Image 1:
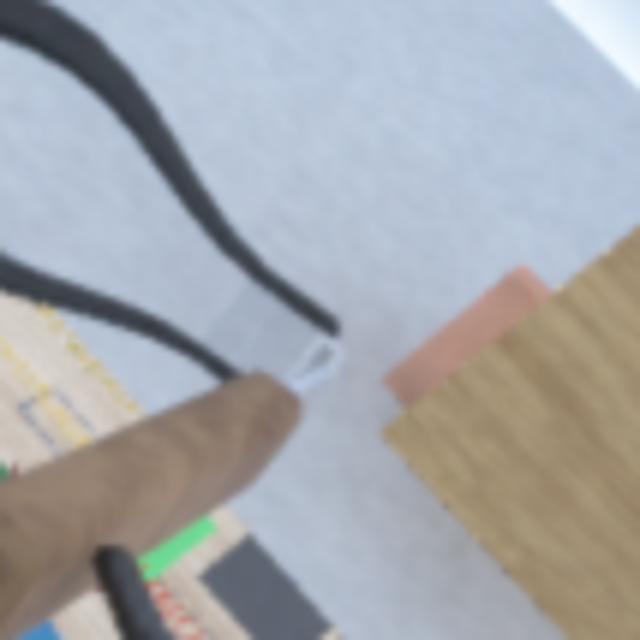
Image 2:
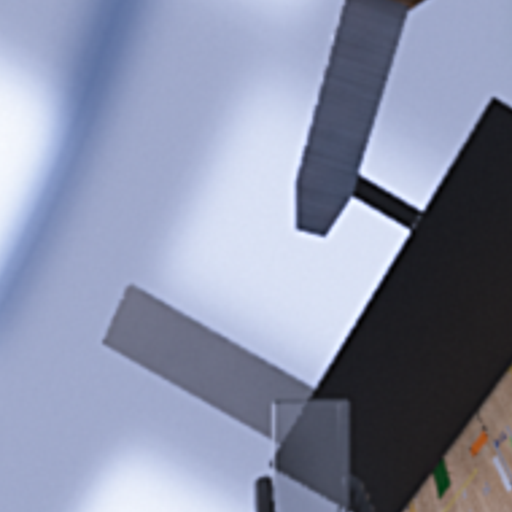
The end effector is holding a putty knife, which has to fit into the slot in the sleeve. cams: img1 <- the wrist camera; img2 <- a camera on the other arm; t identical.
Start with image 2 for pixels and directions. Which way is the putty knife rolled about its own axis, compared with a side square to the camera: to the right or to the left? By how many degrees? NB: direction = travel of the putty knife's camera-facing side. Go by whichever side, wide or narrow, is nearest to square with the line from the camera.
9 deg right
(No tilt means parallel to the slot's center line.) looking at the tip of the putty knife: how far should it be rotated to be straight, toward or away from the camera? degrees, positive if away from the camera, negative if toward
-26°
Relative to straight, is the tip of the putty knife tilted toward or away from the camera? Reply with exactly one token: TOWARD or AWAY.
AWAY
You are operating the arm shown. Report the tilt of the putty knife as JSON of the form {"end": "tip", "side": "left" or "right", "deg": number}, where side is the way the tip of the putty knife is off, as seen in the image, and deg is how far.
{"end": "tip", "side": "left", "deg": 17}
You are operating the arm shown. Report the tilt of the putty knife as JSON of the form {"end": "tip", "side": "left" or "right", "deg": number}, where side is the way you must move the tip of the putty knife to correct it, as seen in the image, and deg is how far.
{"end": "tip", "side": "right", "deg": 17}
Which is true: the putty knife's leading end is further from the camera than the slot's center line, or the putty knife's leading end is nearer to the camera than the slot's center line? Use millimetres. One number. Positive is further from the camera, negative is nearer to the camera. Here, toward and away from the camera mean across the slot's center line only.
-8.3
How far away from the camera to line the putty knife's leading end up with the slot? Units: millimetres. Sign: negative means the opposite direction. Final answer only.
8.3
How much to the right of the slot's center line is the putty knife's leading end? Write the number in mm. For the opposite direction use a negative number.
0.3
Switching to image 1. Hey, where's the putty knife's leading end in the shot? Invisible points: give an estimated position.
(326, 388)
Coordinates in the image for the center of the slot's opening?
(307, 374)
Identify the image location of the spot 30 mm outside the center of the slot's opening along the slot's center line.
(358, 417)
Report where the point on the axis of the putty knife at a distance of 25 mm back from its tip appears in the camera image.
(280, 413)
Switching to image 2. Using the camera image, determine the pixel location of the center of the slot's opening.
(309, 401)
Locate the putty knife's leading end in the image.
(310, 233)
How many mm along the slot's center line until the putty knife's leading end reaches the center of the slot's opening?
32.1 mm
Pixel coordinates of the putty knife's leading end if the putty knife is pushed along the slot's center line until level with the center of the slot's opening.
(310, 396)
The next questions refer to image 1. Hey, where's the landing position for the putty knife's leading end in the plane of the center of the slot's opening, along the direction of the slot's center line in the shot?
(274, 346)
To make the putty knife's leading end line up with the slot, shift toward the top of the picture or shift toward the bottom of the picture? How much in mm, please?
5.3 mm down
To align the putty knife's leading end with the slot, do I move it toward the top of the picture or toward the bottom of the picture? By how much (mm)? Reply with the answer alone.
5.3 mm down
